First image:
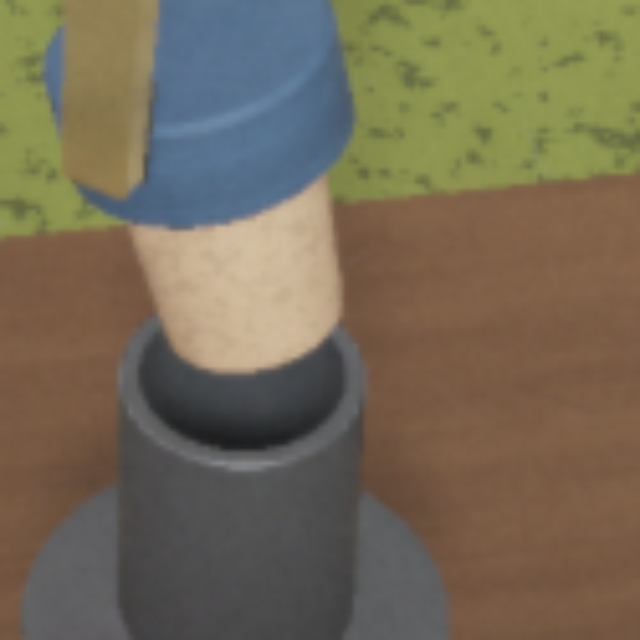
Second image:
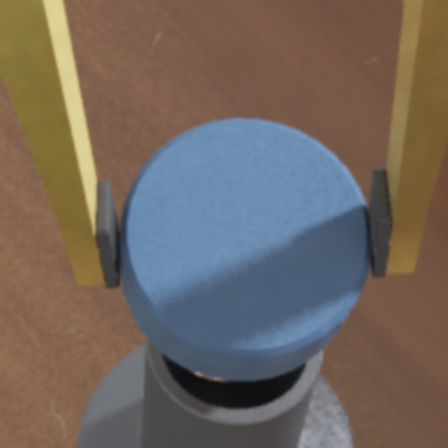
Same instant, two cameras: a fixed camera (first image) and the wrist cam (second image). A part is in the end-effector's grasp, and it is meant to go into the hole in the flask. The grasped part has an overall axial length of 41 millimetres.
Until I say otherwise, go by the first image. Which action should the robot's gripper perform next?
Swing the part's top 12 degrees to the right and 6 degrees nearer to the camera, pivoting on its tip. Move the part 1.2 mm to the left and 2.0 mm nearer to the camera. Then push it straight in.
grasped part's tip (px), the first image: (253, 312)
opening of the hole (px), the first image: (242, 374)
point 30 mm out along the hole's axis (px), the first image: (247, 197)
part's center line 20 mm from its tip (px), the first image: (222, 182)
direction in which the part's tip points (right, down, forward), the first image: [0.17, 0.73, 0.66]
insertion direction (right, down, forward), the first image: [-0.03, 0.66, 0.75]
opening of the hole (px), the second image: (235, 341)
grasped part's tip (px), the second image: (225, 315)
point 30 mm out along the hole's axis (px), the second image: (251, 246)
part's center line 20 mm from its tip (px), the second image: (234, 279)
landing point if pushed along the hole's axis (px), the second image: (221, 340)
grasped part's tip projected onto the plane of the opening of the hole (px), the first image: (252, 362)
